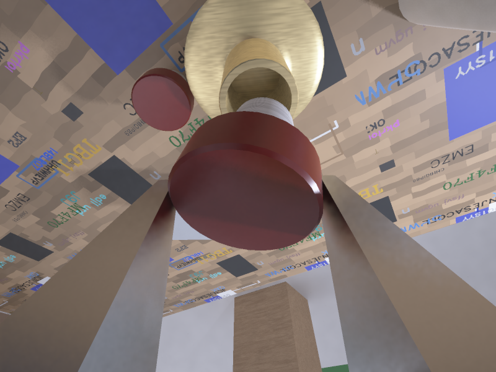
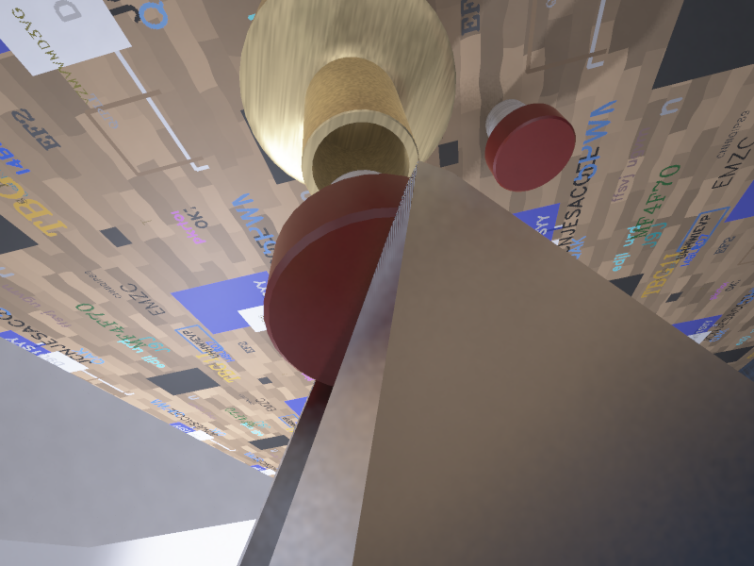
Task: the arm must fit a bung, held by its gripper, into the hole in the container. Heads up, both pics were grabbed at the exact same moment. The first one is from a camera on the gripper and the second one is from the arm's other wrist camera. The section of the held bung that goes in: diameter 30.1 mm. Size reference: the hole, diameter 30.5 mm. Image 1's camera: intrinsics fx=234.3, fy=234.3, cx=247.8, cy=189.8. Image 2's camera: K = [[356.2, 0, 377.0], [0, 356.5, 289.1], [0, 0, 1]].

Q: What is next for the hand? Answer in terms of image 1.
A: Swing the bung's back end 11.7 deg right, pivoting on its leading end. Move the bung 1.1 mm closer to the camera. Then slide it straight in.
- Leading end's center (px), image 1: (263, 126)
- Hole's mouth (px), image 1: (258, 103)
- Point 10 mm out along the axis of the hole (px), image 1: (260, 112)
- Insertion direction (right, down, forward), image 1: [-0.02, -0.67, 0.74]
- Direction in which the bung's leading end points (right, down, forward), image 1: [0.17, -0.71, 0.69]
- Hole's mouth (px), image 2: (361, 171)
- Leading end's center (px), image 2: (363, 212)
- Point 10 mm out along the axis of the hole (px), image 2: (364, 189)
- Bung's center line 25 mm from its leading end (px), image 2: (373, 262)
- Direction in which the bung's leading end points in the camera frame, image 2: [-0.12, -0.60, 0.79]
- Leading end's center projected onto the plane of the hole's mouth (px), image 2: (357, 171)
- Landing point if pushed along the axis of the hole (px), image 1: (260, 105)
